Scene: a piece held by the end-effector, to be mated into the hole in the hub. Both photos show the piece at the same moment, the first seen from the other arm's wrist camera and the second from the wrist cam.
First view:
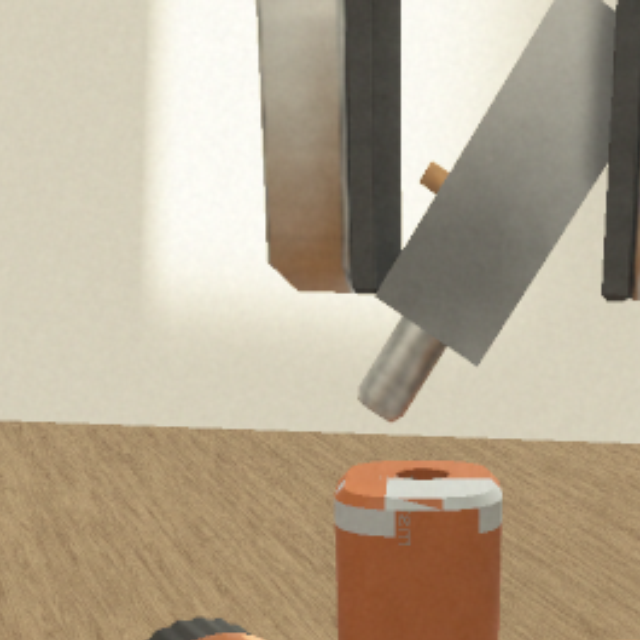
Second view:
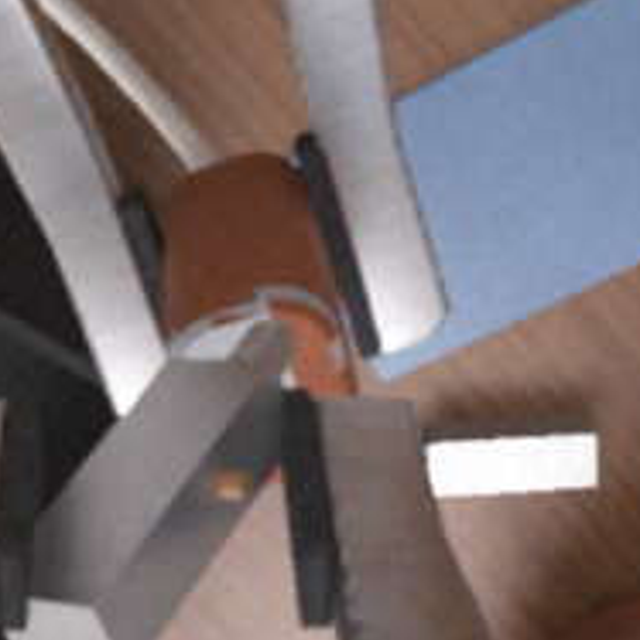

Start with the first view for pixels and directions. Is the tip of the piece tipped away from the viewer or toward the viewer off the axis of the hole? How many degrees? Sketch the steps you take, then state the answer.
If it were straight, the piece would be seen about 81° from end-on
It's seen about 86° from end-on
Its tail end leans 86 - 81 = 5° away from the viewer, so its tip points toward the viewer
So: toward, 5°

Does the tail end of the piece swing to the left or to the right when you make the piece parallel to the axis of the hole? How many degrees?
left, 33°

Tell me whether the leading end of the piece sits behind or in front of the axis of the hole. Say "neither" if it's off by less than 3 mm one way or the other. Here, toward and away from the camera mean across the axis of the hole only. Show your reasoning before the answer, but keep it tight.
The first view: tip at [374, 411], hole at [422, 473]
The second view: tip at [279, 334], hole at [268, 419]
Let g be the gap along the axis, d the offset away from the first view's camera, and s the offset to the right in the first view
s ≈ -3.7 mm
In the first view it looks 4.5 mm out along the axis: 0.98 g + 0.2 d = 4.5
In the second view it looks -5.9 mm out along the axis: 0.5 g + 0.84 d + 0.19 s = -5.9
Solving: g = 6.7 mm, d = -10.2 mm
So: in front

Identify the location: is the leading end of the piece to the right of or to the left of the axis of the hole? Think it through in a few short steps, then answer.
Tip at [374, 411], hole at [422, 473]
Gap along the axis ≈ 6.8 mm
Pushed straight in, it lands at [376, 502]
Its miss has a component of 46.2 px to the left
Scale that way ≈ 12.52 px/mm
Offset = 46.2 / 12.52 = 3.7 mm
So: left
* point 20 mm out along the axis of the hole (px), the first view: [422, 215]
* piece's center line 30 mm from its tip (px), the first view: [611, 32]
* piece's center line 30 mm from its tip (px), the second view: [59, 630]
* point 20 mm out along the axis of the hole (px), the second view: [285, 565]
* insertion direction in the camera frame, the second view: [0.01, -0.52, 0.85]
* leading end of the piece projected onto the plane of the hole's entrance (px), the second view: [273, 292]

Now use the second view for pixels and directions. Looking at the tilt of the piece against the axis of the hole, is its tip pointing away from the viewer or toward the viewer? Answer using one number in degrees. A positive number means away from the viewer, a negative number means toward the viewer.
-12

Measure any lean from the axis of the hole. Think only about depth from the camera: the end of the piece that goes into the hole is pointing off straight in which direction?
Toward the camera

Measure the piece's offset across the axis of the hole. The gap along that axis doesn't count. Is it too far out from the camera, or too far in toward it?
Too far in toward the camera, 10.7 mm.

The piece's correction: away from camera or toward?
Away from the camera.
